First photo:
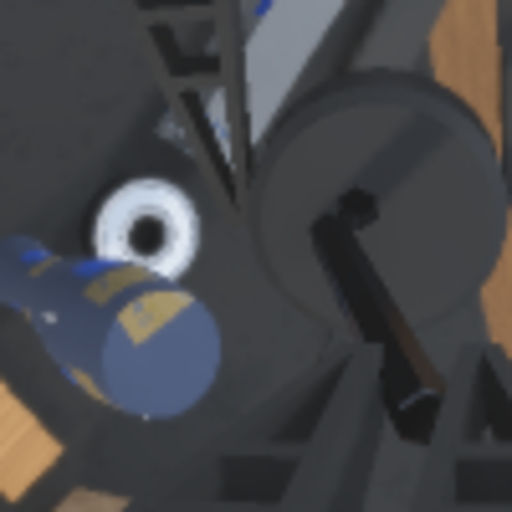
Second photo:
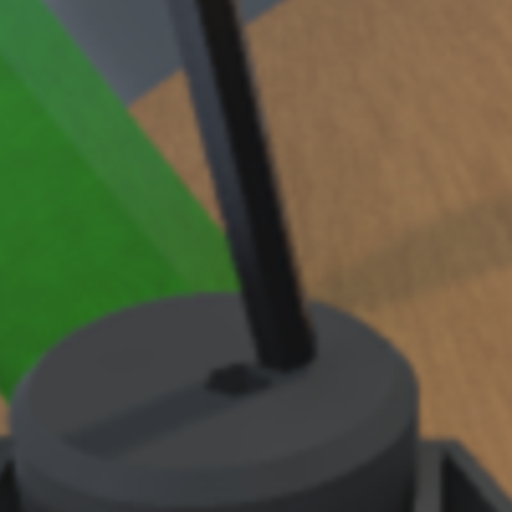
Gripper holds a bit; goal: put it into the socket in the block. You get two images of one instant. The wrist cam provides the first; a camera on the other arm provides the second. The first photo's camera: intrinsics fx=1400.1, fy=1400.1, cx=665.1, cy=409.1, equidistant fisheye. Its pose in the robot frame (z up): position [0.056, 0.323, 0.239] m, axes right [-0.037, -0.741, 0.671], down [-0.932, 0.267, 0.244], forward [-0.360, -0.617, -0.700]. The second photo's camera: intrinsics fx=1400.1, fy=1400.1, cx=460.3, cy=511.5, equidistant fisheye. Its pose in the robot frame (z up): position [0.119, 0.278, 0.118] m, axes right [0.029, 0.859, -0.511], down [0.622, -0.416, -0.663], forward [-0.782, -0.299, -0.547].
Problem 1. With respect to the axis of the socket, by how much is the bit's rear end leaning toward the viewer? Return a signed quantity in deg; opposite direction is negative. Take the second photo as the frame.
3
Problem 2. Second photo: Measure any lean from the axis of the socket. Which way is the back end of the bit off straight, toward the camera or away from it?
Toward the camera, by 3°.
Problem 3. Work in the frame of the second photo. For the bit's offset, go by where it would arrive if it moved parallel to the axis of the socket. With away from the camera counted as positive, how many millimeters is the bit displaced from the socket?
2.3 mm
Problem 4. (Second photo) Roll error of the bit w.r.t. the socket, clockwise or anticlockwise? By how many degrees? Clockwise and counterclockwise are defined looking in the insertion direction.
Can't tell exactly from this view: somewhere between 21° clockwise and 9° anticlockwise. I'd look again from closer, or from another side.
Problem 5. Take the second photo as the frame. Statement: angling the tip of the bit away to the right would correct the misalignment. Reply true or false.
false
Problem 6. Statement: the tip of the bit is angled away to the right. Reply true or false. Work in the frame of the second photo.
true
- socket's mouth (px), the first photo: (357, 209)
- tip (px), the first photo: (328, 232)
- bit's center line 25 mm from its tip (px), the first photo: (350, 274)
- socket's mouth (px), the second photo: (239, 379)
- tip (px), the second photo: (289, 357)
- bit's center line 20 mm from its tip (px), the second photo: (241, 158)
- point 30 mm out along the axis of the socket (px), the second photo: (221, 50)
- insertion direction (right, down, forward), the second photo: [-0.02, 0.83, 0.56]
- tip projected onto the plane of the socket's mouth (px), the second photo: (290, 363)
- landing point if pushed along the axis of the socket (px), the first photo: (328, 231)
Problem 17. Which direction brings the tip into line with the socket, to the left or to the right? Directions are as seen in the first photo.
right
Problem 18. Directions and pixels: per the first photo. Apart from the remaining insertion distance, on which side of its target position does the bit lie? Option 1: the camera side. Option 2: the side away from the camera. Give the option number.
2
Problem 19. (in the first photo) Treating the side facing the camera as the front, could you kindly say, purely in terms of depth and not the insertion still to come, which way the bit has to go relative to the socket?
Toward the front
